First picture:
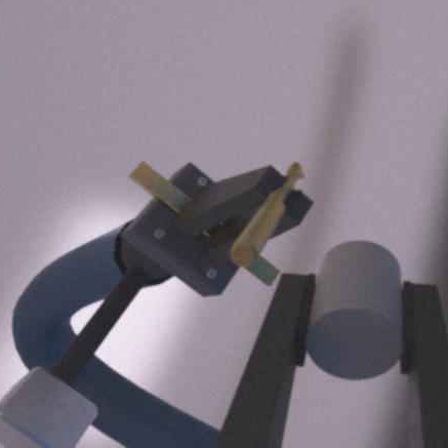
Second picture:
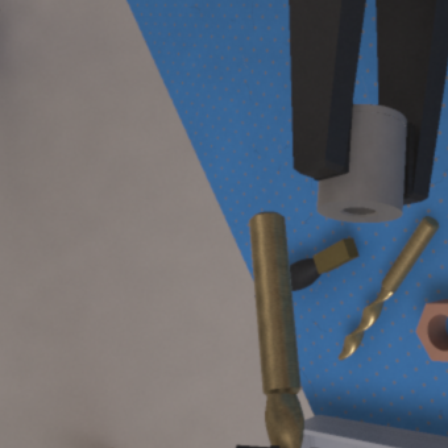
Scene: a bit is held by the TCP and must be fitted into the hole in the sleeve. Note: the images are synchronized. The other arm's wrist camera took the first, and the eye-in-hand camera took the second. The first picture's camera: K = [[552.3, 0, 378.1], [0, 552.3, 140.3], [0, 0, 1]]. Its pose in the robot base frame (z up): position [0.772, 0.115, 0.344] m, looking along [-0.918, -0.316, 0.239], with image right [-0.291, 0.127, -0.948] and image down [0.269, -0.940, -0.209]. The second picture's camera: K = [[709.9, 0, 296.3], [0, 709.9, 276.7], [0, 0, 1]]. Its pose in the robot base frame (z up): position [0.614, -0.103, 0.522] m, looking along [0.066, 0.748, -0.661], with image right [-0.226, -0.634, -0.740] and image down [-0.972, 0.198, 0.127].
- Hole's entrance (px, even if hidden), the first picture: [360, 274]
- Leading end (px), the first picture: [243, 255]
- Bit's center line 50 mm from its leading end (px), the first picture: [278, 200]
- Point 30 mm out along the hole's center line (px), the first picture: [364, 216]
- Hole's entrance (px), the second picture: [359, 212]
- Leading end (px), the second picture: [266, 216]
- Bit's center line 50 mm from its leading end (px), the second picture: [285, 432]
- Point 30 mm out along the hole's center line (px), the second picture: [353, 320]
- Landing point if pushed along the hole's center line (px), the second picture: [269, 176]
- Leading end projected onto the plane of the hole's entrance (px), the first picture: [234, 277]

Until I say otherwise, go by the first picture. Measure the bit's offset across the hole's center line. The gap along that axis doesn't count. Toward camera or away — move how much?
10 mm toward the camera.

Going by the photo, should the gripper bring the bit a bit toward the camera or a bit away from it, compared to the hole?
A bit toward the camera, 10 mm.

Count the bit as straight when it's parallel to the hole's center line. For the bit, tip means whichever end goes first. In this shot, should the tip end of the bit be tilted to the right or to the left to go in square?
It should be tilted to the right.

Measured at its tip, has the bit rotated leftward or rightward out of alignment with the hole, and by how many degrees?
Leftward, 4°

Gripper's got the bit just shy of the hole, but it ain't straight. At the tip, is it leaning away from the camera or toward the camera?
Toward

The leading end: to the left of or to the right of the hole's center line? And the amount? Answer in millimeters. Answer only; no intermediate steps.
Left, 34 mm

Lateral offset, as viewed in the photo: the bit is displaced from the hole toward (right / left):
Left

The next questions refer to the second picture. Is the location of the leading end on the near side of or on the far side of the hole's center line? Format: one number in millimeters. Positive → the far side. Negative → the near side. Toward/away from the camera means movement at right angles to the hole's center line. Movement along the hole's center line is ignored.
-27

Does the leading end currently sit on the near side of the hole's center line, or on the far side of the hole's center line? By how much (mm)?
Near side, 27 mm

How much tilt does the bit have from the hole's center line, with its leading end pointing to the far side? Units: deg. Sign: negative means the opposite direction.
8
